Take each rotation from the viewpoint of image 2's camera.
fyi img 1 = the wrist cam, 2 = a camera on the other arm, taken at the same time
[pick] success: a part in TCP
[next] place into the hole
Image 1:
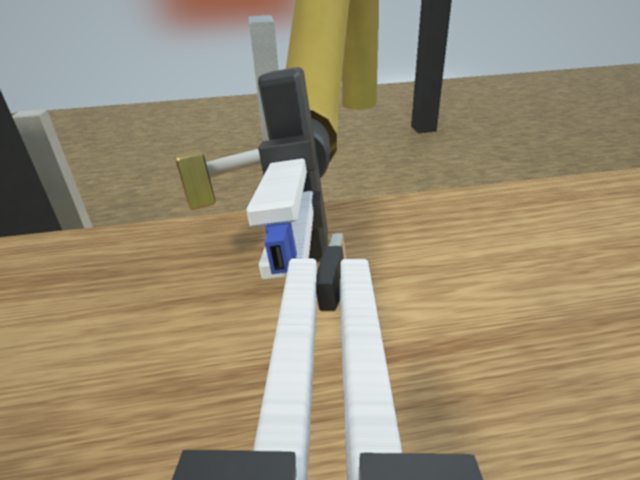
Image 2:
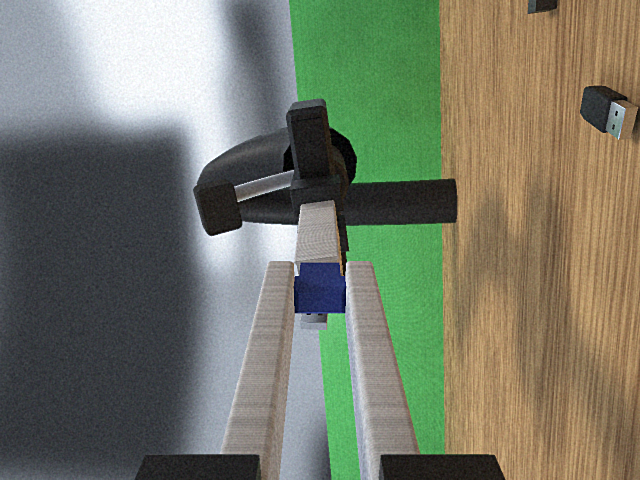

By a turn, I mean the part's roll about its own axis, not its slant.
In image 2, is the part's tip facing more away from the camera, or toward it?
toward
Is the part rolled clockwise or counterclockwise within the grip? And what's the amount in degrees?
clockwise, 8°
